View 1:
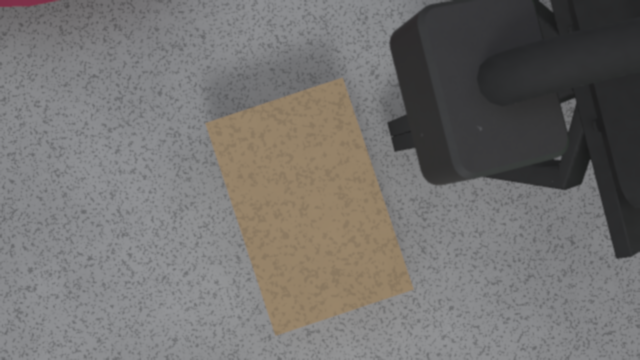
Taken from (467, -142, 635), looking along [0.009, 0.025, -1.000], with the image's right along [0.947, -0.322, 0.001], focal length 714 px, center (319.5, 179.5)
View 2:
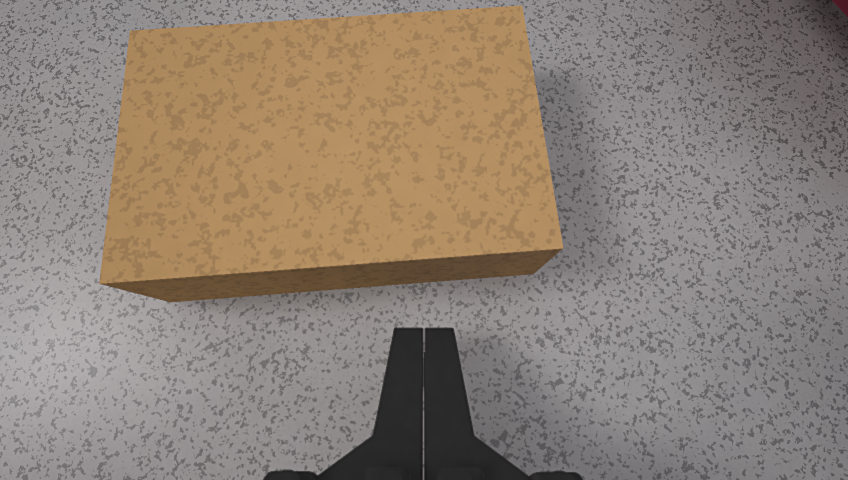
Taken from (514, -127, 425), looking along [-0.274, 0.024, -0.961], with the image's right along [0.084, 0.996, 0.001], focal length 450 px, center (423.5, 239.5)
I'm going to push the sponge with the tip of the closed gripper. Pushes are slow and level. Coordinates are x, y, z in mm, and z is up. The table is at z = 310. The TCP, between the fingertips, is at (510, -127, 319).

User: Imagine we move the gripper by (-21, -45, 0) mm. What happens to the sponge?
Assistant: It slides, and turns clockwise by about 10° (seen from above).

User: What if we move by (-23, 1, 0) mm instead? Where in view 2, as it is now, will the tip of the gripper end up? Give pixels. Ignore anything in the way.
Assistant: (420, 251)
